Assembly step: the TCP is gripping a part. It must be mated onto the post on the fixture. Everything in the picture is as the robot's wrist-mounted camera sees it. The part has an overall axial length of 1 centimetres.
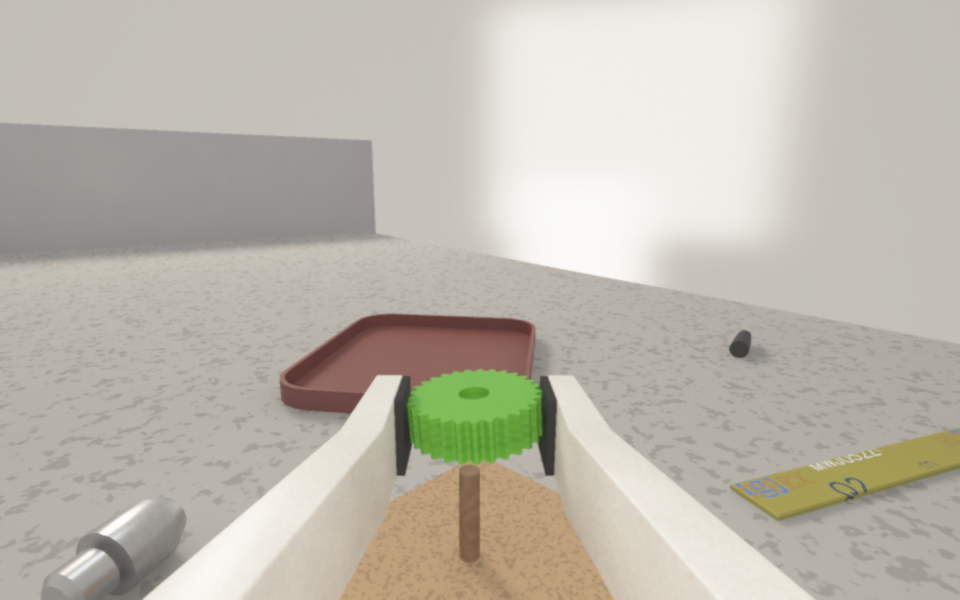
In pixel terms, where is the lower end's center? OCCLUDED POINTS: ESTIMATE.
(476, 429)
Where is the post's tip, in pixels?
(469, 470)
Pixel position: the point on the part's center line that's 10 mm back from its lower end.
(473, 393)
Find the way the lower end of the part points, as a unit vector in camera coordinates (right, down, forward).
[0.06, 0.97, 0.23]
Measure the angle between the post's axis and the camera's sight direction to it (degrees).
59 degrees
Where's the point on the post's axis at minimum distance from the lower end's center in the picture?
(469, 409)
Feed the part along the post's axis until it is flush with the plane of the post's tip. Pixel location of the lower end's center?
(476, 495)
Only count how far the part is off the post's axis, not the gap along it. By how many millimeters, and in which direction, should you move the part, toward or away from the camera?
12.4 mm away from the camera
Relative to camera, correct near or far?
Far
